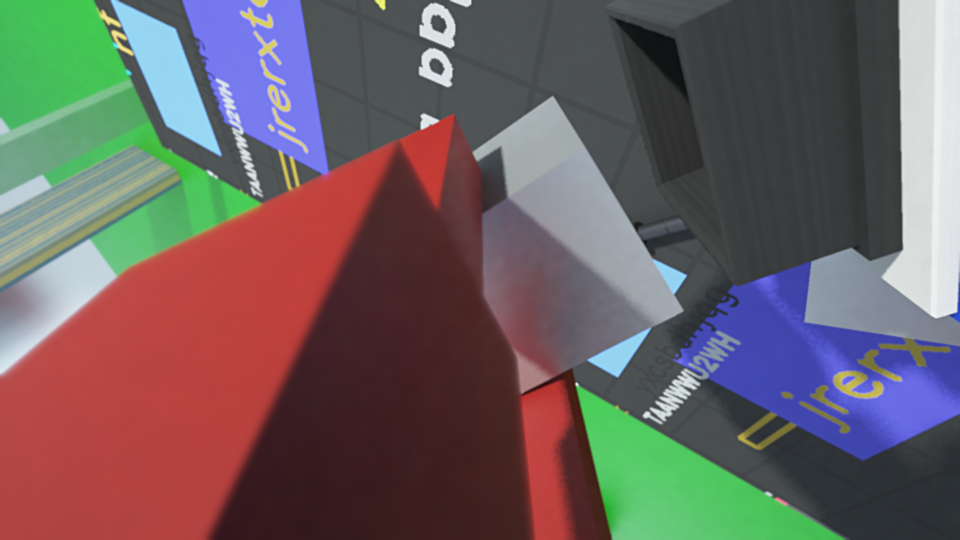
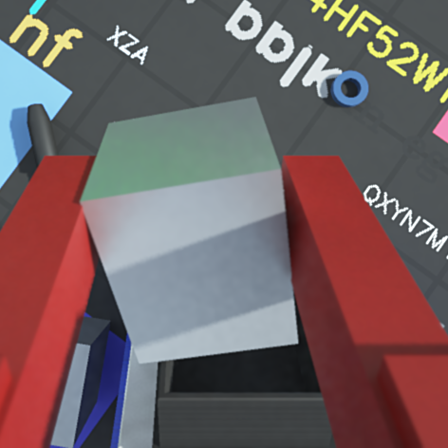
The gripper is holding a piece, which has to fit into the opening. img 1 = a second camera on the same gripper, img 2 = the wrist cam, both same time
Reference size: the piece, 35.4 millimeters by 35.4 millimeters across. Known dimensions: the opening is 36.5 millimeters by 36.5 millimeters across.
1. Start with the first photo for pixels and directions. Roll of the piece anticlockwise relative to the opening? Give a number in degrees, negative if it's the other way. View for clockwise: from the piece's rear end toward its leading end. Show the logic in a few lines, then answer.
Across its leading end, its midline runs from (566, 117) to (653, 261)
Matched to the opening, that would run from (566, 117) to (653, 261)
So it's rolled about 0°
=> 0
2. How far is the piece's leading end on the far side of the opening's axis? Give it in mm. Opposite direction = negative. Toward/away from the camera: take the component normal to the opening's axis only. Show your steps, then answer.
The first photo: leading end at (613, 194), opening at (663, 134)
The second photo: leading end at (213, 297), opening at (240, 329)
Let g be the gap along the axis, d the offset away from the first photo's camera, and s the offset downward in the first photo
s ≈ 6.7 mm
In the first photo it looks 11.8 mm out along the axis: 0.98 g + 0.2 d - 0.01 s = 11.8
In the second photo it looks -7.4 mm across the axis (right is positive): -0.54 d - 0.84 s = -7.4
Solving: g = 11.4 mm, d = 3.3 mm
=> 3.3
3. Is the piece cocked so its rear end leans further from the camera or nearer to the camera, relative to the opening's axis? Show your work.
Leading end at (613, 194)
20 mm back along its center line: (524, 248)
If it were straight, that would be at (515, 234)
The difference has a component of 0.9 px further from the camera
At about 0.64 px/mm, that's 0.9 / 0.64 = 1.4 mm
Its rear end leans asin(1.4 / 20) = 4° that way, so its leading end points nearer to the camera
=> Further
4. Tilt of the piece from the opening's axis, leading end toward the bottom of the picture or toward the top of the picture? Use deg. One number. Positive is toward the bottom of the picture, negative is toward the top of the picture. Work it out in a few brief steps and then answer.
Leading end at (613, 194)
20 mm back along its center line: (524, 248)
If it were straight, that would be at (515, 234)
The difference has a component of 17.2 px toward the bottom of the picture
At about 5.0 px/mm, that's 17.2 / 5.0 = 3.4 mm
Its rear end leans asin(3.4 / 20) = 10° that way, so its leading end points toward the top of the picture
=> -10
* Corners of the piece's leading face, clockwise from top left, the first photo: (552, 95), (585, 147), (683, 311), (630, 224)
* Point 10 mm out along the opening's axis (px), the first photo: (609, 157)
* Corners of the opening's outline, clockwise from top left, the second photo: (173, 283), (296, 283), (326, 389), (169, 389)
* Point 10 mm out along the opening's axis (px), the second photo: (242, 301)
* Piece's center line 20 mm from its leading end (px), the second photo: (199, 233)
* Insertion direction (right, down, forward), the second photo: [0.00, 0.85, 0.52]
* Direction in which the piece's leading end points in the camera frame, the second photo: [0.19, 0.84, 0.52]
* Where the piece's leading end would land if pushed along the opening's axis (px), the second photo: (212, 329)
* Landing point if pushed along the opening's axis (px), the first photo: (673, 170)
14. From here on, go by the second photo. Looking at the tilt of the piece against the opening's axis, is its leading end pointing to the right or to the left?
Right
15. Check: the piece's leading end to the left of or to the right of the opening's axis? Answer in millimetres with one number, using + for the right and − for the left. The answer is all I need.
-7.4
